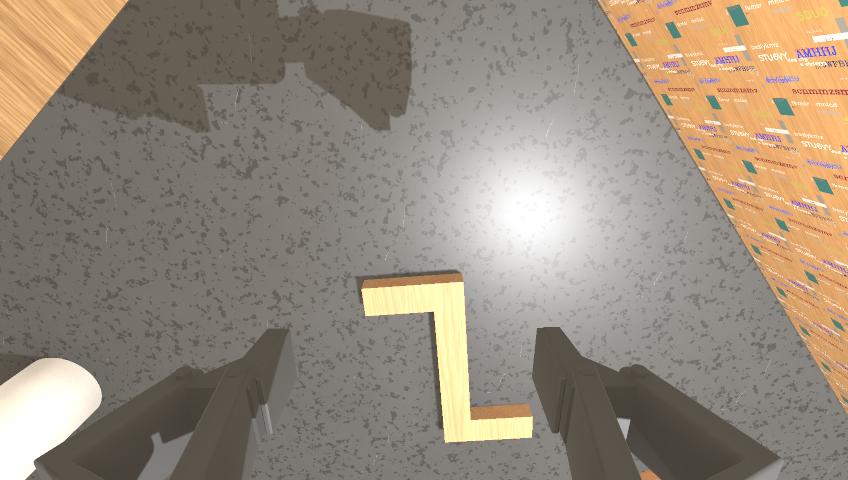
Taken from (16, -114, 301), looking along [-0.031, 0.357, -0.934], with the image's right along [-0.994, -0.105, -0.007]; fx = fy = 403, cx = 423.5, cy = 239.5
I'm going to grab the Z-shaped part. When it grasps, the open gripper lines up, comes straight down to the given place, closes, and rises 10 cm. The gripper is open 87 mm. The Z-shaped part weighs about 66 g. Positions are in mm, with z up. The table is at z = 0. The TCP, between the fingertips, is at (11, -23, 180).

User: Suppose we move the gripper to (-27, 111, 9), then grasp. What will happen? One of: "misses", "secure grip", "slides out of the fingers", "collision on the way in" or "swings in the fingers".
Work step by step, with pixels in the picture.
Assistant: Open fingertips: (398, 363) and (497, 363)
Their height above the table: 9 mm
Way in: clear.
The fingers overlap it by 6 mm from their tips.
Width at the pads: 25 mm
Once gripped, the pads press on it head-on.
Weight: about 66 g
Center of mass: (452, 363), 1 mm horizontally from the middle of where it's gripped
The pads can hold that.
Answer: secure grip

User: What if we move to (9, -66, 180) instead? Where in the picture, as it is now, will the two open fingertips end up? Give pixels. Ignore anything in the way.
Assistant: (298, 247) and (566, 245)

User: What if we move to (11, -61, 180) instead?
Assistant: (293, 260) and (557, 258)

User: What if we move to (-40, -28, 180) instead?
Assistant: (434, 356) and (675, 355)

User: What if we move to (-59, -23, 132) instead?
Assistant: (470, 304) and (652, 303)

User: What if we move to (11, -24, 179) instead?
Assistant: (295, 350) and (533, 348)

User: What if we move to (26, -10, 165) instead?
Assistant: (268, 356) and (482, 355)

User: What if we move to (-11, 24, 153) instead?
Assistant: (359, 407) and (546, 407)

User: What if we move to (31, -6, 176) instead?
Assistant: (245, 381) and (471, 380)
